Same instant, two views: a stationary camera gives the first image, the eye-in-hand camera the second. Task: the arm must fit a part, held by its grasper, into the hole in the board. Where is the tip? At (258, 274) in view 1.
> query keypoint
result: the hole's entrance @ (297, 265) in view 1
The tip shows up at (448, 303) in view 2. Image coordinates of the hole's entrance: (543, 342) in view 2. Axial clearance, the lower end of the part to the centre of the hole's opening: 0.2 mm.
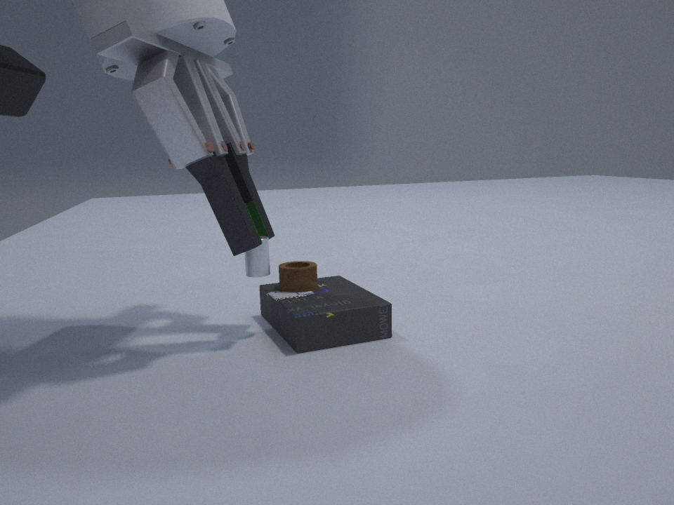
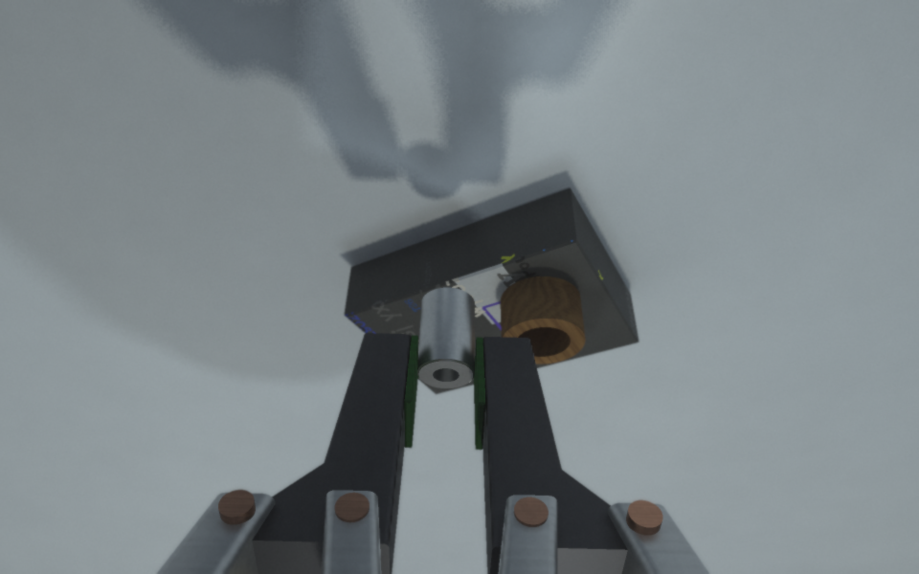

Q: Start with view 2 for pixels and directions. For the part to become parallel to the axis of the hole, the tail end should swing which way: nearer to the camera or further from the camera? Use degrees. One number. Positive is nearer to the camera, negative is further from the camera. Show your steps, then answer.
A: If it were straight, the part would be seen about 54° from end-on
It's seen about 54° from end-on
Its tail end leans 54 - 54 = 0°
Answer: 0
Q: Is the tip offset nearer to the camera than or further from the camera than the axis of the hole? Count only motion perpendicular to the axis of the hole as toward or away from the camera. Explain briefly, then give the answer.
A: View 2: tip at (448, 303), hole at (543, 342)
View 1: tip at (258, 274), hole at (297, 265)
Let g be the gap along the axis, d the offset away from view 2's camera, and s the offset to the right in view 2
s ≈ -19.9 mm
In view 2 it looks -9.0 mm out along the axis: 0.84 g + 0.54 d + 0.04 s = -9.0
In view 1 it looks -17.9 mm across the axis (right is positive): 0.99 d + 0.14 s = -17.9
Solving: g = 0.0 mm, d = -15.3 mm
Answer: nearer
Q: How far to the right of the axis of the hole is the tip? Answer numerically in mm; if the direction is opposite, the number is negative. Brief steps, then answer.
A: Tip at (448, 303), hole at (543, 342)
Gap along the axis ≈ 0.2 mm
Pushed straight in, it lands at (448, 303)
Its miss has a component of 93.8 px to the left
Scale that way ≈ 4.71 px/mm
Offset = 93.8 / 4.71 = 19.9 mm
Answer: -19.9
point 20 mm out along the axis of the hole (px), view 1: (295, 223)
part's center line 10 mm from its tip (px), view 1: (256, 252)
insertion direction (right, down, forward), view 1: [0.03, 0.98, 0.19]
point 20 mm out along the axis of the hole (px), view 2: (549, 425)
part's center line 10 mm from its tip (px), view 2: (446, 345)
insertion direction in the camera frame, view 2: [0.01, -0.79, 0.61]
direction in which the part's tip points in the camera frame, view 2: [0.01, -0.79, 0.61]
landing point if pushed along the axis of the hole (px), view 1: (258, 274)
